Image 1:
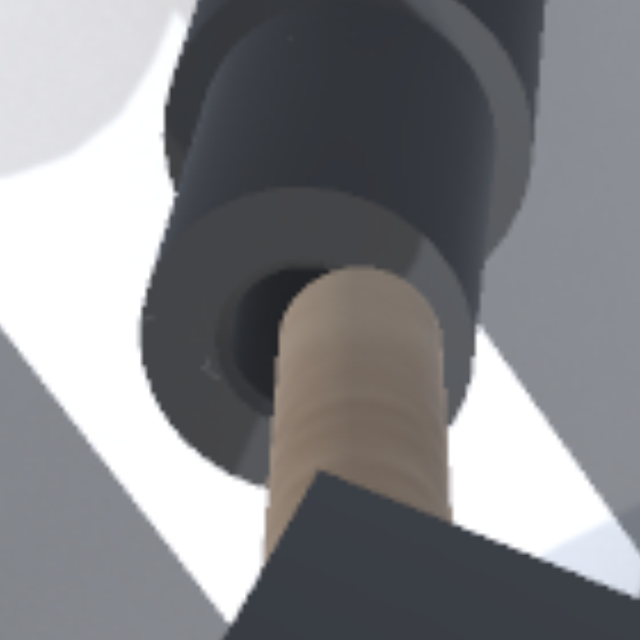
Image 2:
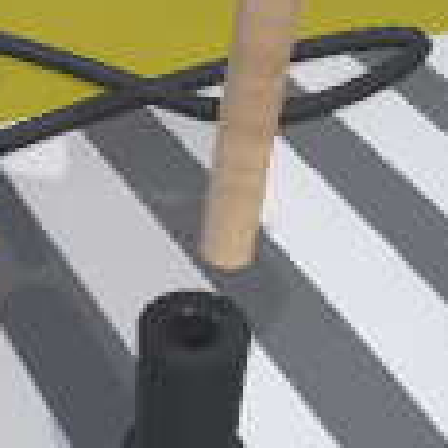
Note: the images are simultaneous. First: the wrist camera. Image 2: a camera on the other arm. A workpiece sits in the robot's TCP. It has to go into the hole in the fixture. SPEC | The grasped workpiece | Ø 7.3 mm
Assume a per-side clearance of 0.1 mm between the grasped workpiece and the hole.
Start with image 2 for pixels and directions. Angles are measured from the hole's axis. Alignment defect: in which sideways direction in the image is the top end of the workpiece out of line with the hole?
Right
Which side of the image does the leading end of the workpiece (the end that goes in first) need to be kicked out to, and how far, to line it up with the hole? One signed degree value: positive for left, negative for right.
-4°
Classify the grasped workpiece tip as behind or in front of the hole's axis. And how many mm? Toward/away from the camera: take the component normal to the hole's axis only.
4.4 mm behind
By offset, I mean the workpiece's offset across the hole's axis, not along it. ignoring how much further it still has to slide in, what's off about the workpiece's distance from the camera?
it's too far
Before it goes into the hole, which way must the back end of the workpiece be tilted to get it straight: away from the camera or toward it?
The back end must be tilted 6° toward the camera.
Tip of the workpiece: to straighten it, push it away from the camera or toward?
Away
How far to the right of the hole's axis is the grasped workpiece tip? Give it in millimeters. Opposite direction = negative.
3.4
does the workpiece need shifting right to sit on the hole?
no
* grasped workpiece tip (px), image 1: [360, 346]
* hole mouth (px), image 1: [307, 344]
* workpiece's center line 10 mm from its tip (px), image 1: [359, 416]
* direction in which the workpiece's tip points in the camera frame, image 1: [-0.07, -0.38, 0.92]
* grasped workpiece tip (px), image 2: [225, 252]
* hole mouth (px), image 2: [194, 327]
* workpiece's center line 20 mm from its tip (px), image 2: [248, 121]
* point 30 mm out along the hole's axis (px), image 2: [207, 146]
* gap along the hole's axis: 10.2 mm
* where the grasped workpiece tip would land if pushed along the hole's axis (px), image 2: [220, 308]
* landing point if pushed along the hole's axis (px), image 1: [375, 259]
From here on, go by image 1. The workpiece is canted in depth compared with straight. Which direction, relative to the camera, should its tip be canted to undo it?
Toward the camera
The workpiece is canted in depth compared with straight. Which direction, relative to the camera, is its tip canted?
Away from the camera
